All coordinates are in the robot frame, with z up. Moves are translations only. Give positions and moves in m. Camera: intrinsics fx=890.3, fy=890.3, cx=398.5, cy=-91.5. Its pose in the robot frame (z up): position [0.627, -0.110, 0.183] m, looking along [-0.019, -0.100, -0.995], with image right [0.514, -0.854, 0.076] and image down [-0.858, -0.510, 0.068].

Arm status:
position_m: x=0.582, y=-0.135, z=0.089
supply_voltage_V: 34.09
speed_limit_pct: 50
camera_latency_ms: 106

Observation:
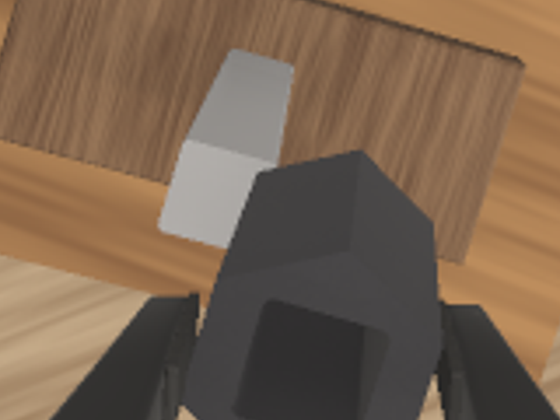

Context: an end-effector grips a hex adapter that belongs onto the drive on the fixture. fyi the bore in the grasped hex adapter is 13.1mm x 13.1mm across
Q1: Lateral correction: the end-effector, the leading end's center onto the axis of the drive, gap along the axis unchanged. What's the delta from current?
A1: x=-0.003, y=0.015, z=0.000
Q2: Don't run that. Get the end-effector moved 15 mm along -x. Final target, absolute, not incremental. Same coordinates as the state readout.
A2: x=0.567, y=-0.135, z=0.089
